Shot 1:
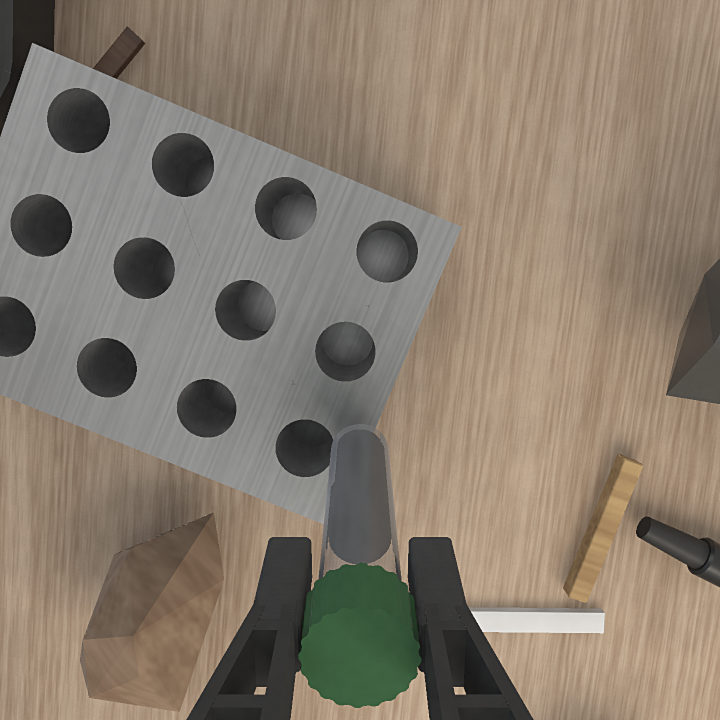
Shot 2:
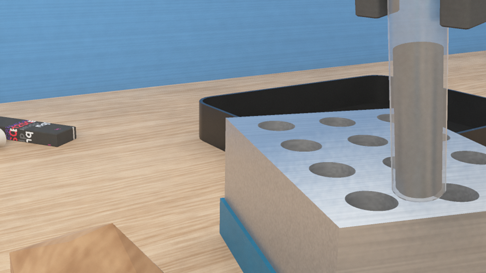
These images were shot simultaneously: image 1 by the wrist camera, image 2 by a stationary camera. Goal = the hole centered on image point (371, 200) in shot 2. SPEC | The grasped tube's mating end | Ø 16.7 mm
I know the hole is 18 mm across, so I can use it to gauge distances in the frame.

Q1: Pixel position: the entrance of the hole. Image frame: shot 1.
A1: (304, 448)
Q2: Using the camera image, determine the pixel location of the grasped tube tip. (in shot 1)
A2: (359, 449)
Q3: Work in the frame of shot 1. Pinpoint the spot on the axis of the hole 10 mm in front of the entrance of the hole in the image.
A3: (302, 457)
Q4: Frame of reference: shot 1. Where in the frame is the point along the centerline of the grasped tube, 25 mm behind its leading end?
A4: (359, 490)
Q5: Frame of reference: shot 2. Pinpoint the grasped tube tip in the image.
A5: (418, 190)
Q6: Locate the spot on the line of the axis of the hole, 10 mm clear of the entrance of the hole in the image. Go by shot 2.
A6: (373, 172)
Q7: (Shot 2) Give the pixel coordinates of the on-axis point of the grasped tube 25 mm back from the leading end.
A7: (418, 118)
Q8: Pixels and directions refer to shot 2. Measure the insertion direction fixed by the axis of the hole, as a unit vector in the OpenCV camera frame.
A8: [-0.02, 0.96, 0.29]
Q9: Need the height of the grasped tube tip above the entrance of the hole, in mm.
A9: 8.5
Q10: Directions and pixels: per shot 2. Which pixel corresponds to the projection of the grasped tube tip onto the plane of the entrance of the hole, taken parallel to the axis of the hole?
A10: (415, 215)
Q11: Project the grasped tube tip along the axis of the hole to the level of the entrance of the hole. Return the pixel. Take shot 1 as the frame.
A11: (359, 442)
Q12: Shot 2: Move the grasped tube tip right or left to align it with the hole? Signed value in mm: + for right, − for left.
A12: -14.7
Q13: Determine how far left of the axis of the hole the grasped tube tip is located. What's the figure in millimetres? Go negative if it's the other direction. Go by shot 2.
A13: -14.7
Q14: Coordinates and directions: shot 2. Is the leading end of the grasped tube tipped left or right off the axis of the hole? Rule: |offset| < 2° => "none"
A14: Right
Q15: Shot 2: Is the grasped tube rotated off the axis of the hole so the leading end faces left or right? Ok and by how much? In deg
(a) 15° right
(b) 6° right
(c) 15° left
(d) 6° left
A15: b
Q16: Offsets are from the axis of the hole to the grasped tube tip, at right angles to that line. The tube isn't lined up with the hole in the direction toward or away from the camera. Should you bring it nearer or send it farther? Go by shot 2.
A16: Farther
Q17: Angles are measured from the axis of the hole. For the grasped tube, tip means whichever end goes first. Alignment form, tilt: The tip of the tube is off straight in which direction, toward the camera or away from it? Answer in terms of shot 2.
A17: The tip is off straight by 8° away from the camera.
